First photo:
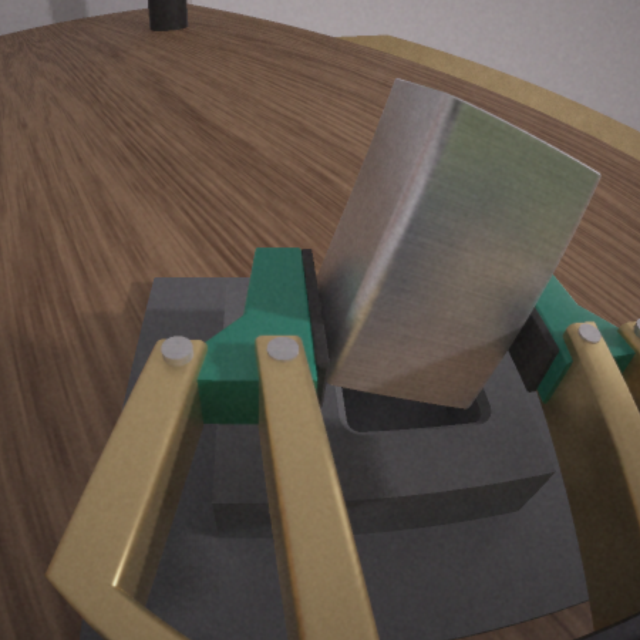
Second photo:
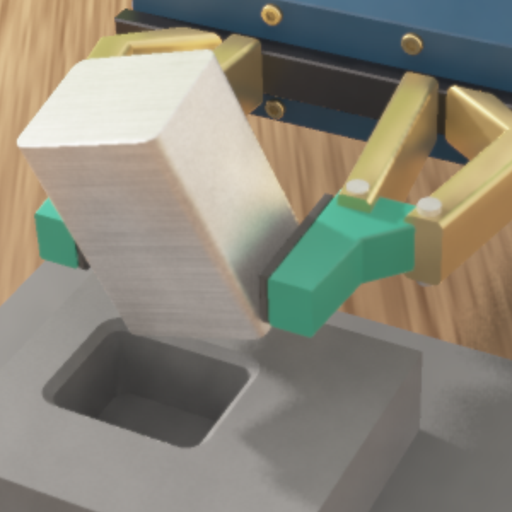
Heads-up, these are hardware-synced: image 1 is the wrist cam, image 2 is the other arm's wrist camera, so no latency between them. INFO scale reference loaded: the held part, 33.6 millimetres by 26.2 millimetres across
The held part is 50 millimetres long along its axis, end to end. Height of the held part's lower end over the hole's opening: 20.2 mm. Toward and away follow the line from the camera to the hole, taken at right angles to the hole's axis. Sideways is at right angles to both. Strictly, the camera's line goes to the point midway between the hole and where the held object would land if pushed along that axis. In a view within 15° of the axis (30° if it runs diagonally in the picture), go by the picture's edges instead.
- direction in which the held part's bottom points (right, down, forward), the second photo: [0.40, 0.74, 0.55]
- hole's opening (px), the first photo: [409, 379]
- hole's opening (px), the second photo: [151, 379]
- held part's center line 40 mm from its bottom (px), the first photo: [476, 173]
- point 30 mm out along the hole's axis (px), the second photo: [141, 263]
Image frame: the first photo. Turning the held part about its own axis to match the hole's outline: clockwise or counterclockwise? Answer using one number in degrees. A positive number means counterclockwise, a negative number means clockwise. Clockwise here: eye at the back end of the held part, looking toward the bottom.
0
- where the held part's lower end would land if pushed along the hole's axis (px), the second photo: [225, 368]
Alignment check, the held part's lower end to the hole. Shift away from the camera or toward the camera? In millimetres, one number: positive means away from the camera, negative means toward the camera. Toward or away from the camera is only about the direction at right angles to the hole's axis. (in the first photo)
+14
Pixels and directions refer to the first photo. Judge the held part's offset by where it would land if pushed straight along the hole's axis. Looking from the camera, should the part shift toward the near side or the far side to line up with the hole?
Far side
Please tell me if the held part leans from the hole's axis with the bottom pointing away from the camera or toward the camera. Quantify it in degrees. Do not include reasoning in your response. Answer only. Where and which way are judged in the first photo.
toward, 18°
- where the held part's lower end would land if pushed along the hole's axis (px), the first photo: [369, 413]
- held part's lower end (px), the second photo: [221, 291]
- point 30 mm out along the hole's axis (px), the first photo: [440, 287]
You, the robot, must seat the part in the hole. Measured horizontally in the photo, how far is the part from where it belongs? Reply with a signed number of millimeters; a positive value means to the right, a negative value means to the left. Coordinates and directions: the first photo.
-7 mm
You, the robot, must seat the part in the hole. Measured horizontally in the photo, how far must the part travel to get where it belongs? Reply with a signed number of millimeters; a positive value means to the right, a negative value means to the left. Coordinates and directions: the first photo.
+7 mm
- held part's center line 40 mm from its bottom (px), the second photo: [136, 138]
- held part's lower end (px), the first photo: [385, 356]
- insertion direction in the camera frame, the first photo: [0.00, 0.80, 0.59]
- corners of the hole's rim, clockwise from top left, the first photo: [336, 342], [456, 337], [487, 416], [349, 428]
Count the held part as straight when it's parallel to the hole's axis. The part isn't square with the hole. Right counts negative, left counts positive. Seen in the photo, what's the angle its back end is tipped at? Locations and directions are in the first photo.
-11°
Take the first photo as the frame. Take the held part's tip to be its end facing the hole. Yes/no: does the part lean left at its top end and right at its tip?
no
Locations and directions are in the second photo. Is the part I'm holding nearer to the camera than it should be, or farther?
It's farther than it should be.
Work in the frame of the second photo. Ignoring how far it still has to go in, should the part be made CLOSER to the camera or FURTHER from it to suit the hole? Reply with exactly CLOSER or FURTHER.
CLOSER
